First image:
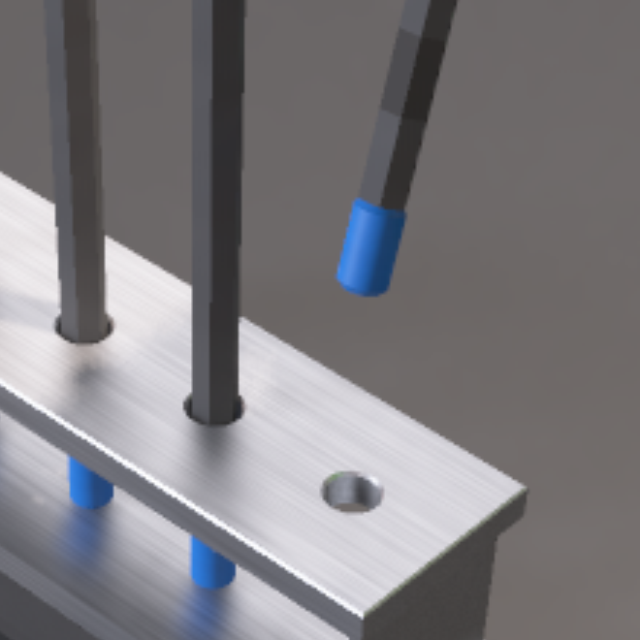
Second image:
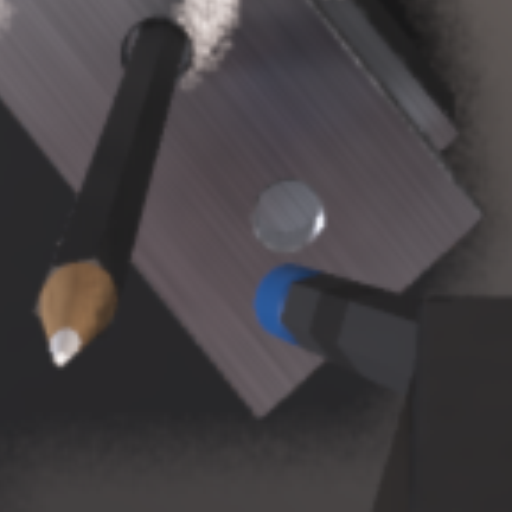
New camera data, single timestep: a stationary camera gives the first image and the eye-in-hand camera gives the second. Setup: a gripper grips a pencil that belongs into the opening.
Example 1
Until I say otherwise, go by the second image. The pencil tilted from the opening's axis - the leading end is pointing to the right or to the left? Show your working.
Leading end at [285, 299]
30 mm back along its center line: [358, 326]
If it were straight, that would be at [283, 433]
The difference has a component of 75.0 px to the right
At about 10.64 px/mm, that's 75.0 / 10.64 = 7.0 mm
Its rear end leans asin(7.0 / 30) = 13° that way, so its leading end points to the left
Answer: Left
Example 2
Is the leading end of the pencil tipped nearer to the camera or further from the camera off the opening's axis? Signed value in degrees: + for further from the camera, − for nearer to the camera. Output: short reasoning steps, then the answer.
Leading end at [285, 299]
30 mm back along its center line: [358, 326]
If it were straight, that would be at [283, 433]
The difference has a component of 91.7 px nearer to the camera
At about 11.11 px/mm, that's 91.7 / 11.11 = 8.3 mm
Its rear end leans asin(8.3 / 30) = 16° that way, so its leading end points further from the camera
Answer: 16
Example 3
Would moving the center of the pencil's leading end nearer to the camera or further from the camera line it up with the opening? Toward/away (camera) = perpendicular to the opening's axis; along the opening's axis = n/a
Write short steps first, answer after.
The second image: leading end at [285, 299], opening at [287, 215]
The first image: leading end at [360, 289], opening at [352, 492]
Let g be the gap along the axis, d the offset away from the second image's camera, and s the offset to the right in the second image
s ≈ -0.1 mm
In the second image it looks 8.5 mm out along the axis: 0.33 g + 0.94 d = 8.5
In the first image it looks 27.6 mm out along the axis: 0.75 g - 0.65 d + 0.15 s = 27.6
Solving: g = 34.2 mm, d = -3.0 mm
Answer: Further
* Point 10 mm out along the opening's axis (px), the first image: [356, 439]
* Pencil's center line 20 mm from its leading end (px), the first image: [395, 146]
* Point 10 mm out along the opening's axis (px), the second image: [287, 244]
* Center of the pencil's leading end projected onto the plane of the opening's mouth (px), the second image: [286, 191]
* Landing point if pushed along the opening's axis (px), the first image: [348, 478]
